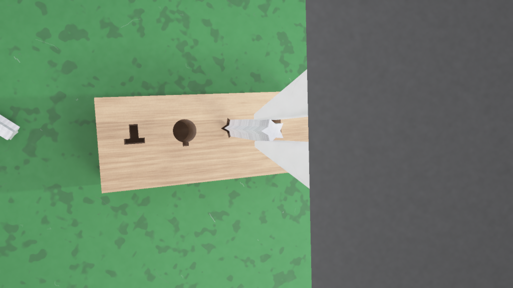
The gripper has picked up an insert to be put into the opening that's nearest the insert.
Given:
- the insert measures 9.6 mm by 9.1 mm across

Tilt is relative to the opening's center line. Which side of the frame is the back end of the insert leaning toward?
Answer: Left
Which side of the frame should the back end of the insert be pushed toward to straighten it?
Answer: Right
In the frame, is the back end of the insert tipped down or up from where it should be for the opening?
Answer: down
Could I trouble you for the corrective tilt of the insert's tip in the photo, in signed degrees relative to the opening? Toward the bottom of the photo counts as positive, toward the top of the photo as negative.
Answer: +2°
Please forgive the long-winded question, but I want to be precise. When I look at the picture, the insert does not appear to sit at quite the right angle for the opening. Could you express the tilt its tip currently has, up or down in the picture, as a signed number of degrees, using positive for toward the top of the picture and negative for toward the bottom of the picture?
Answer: +2°
